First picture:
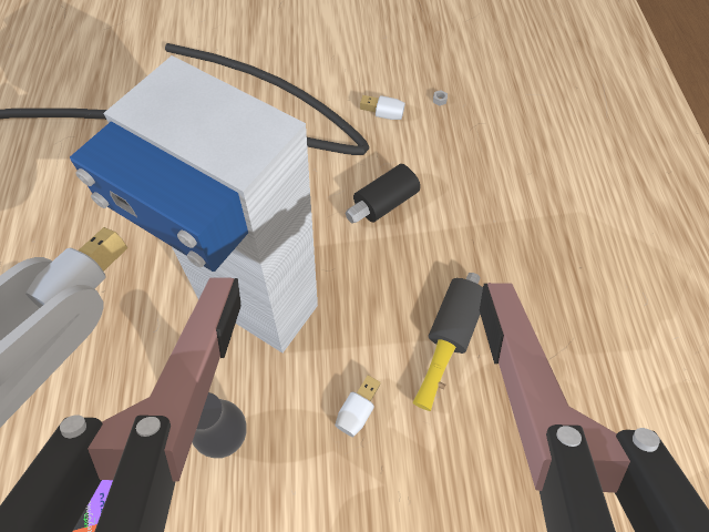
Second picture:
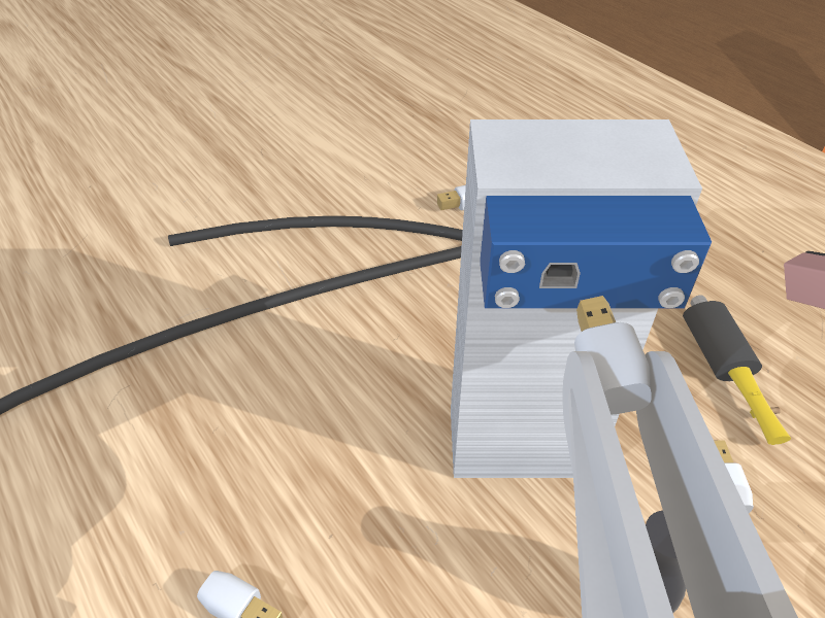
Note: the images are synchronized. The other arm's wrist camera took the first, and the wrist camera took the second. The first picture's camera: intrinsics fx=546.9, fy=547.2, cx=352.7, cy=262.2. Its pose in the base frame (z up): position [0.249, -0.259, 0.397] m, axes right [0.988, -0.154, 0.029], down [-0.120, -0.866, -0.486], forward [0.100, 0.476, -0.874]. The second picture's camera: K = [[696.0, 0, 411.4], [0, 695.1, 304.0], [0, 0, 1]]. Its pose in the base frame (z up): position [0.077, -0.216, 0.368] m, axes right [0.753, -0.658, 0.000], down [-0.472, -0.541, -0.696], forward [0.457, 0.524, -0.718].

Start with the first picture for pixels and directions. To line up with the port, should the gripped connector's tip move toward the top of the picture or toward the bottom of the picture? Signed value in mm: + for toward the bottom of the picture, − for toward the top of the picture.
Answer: -5.9
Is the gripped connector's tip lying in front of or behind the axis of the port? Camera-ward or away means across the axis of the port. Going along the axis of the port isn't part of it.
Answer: in front
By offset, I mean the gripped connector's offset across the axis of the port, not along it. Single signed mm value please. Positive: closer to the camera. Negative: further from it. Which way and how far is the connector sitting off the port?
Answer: 3.1
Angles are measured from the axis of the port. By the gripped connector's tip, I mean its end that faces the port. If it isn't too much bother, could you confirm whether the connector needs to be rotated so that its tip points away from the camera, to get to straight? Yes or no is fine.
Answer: No
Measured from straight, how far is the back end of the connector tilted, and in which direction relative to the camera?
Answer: 5.6°, toward the camera
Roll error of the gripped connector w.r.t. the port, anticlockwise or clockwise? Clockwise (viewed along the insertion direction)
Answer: anticlockwise
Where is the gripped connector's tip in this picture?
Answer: (115,236)
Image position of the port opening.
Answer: (122,203)
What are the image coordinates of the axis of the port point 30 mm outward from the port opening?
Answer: (54,268)
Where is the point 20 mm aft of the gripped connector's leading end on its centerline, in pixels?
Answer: (68,280)
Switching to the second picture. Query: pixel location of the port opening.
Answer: (560,275)
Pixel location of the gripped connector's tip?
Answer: (592,308)
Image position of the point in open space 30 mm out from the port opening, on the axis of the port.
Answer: (579,365)
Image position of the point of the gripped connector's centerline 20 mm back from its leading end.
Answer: (612,365)
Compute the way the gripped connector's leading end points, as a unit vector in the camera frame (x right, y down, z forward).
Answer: [-0.04, -0.65, 0.76]
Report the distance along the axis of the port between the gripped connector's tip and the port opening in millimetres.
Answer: 10.8 mm
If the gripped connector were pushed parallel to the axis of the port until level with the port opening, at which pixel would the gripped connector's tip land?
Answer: (585,278)
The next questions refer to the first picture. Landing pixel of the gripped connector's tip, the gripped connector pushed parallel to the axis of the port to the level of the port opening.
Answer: (137,214)
